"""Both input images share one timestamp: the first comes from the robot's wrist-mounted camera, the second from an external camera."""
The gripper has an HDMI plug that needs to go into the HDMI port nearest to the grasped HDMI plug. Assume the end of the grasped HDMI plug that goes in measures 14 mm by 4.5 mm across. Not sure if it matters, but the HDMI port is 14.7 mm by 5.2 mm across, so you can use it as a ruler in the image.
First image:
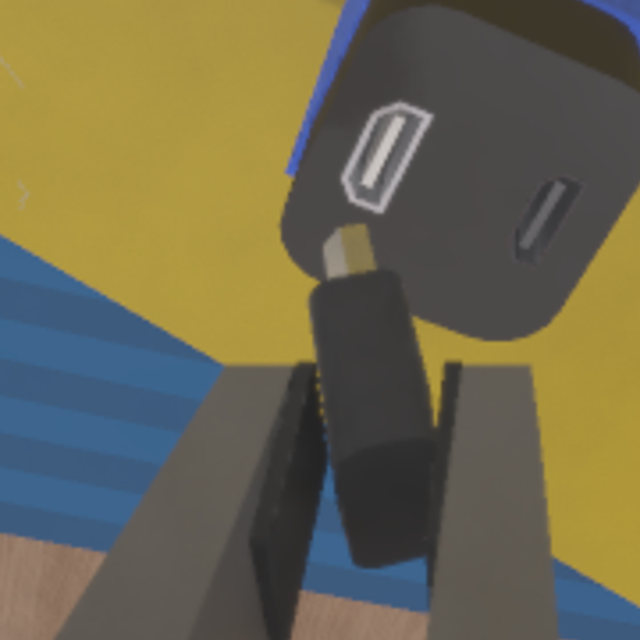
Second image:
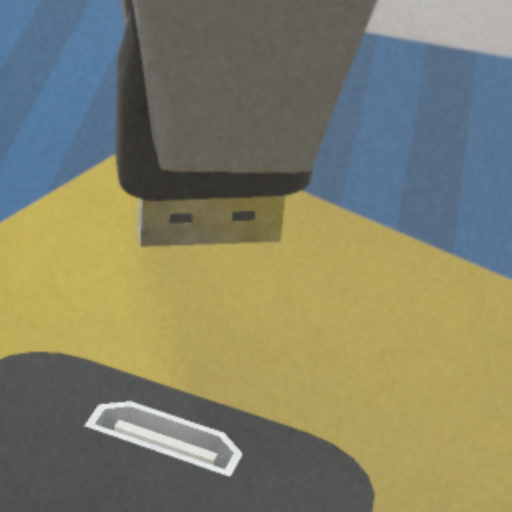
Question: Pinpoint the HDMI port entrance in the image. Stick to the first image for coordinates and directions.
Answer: (382, 155)
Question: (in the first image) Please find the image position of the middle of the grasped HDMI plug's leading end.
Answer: (348, 275)
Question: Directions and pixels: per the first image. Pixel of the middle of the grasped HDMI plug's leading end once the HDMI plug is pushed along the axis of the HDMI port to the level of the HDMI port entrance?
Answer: (376, 147)
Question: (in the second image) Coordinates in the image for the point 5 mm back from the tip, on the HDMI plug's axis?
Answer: (209, 195)
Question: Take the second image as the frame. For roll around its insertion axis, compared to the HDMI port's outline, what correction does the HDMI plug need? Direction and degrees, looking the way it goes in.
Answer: Clockwise 27°
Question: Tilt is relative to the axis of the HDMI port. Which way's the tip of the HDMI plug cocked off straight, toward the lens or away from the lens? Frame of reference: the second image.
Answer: Away
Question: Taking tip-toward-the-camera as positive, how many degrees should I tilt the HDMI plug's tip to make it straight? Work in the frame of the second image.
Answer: 16 degrees
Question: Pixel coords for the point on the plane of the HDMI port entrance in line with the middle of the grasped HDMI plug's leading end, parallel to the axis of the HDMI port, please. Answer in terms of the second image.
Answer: (176, 431)
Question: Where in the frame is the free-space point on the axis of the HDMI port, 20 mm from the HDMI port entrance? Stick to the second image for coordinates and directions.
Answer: (189, 279)
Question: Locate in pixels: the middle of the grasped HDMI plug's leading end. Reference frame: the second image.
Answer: (207, 229)
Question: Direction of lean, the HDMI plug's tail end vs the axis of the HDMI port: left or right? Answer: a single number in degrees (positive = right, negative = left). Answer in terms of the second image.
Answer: -3
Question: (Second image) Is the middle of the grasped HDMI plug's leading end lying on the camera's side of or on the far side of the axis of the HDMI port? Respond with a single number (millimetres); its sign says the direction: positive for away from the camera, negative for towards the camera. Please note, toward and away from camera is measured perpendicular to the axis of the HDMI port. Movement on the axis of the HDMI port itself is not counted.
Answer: 0.8
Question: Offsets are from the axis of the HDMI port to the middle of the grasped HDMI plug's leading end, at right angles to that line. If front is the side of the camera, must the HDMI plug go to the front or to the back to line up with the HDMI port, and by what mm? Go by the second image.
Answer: To the front, 0.8 mm.
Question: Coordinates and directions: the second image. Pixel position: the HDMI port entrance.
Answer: (166, 434)
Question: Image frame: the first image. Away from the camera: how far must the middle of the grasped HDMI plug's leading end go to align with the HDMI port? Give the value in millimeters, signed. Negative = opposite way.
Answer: 1.0
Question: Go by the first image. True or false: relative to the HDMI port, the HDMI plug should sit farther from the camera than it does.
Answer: True
